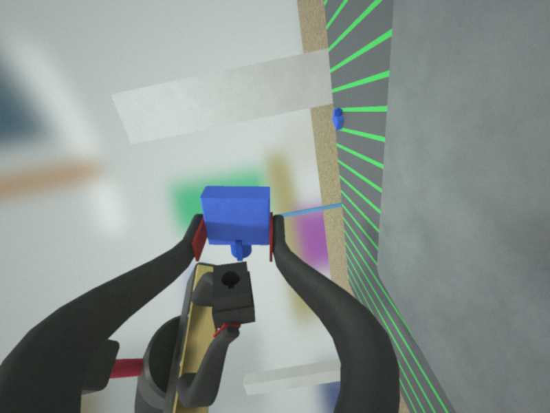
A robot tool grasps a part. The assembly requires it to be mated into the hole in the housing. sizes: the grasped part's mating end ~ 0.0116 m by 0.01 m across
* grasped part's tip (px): (241, 251)
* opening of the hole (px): (230, 278)
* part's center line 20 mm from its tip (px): (238, 218)
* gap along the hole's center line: 22 mm
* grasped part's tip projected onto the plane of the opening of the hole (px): (244, 282)
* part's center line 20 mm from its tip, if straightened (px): (238, 218)

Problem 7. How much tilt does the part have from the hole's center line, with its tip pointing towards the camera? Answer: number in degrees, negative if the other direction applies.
-1

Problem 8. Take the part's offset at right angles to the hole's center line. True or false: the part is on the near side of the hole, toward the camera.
True

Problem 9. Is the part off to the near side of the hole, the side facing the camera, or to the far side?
near

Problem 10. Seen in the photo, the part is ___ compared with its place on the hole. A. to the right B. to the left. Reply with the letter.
A

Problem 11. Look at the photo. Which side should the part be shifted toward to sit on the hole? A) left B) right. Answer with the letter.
A

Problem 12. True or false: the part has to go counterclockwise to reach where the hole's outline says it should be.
True.

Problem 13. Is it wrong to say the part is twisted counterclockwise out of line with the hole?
Yes
